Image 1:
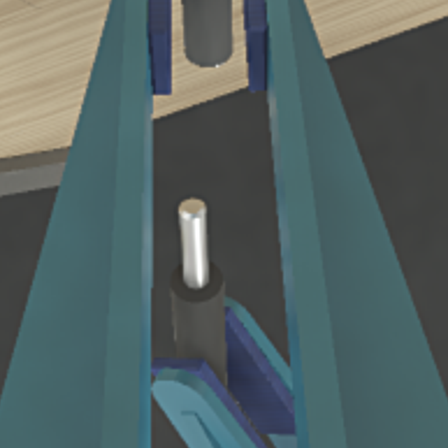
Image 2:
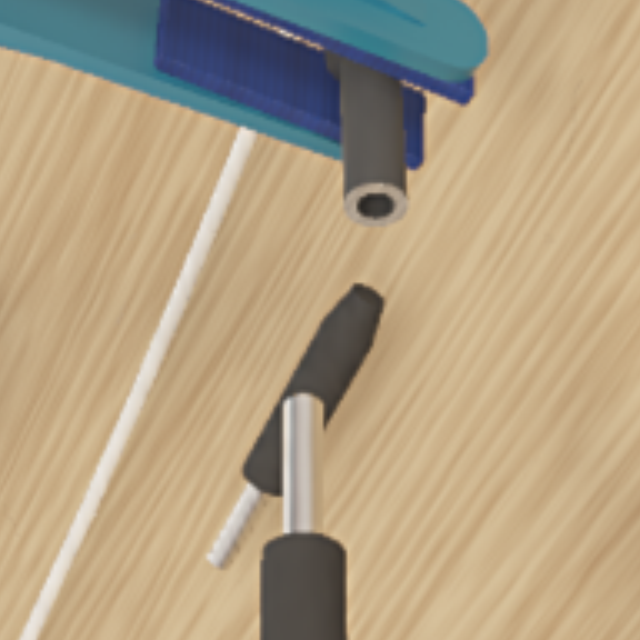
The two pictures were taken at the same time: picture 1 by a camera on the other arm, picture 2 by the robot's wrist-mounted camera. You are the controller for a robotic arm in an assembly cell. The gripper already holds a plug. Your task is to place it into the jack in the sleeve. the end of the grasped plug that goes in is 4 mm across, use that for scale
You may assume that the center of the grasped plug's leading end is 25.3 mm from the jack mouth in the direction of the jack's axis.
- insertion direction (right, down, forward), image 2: [-0.05, -0.91, 0.40]
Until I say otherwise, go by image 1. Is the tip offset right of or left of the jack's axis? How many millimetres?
left, 3 mm
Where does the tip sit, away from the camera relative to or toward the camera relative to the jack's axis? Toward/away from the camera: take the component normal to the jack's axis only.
toward
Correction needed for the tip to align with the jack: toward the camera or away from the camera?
away
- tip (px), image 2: (303, 401)
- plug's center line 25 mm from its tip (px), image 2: (303, 616)
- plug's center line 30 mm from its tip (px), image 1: (199, 325)
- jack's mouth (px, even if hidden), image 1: (208, 49)
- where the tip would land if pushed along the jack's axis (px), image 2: (299, 203)
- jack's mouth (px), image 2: (375, 205)
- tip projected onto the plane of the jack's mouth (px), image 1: (185, 90)
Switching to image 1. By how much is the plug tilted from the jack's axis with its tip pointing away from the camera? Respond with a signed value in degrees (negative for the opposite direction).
1.1
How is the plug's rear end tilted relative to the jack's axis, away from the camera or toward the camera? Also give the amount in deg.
toward, 1.1°
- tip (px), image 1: (192, 206)
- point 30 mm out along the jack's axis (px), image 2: (385, 441)
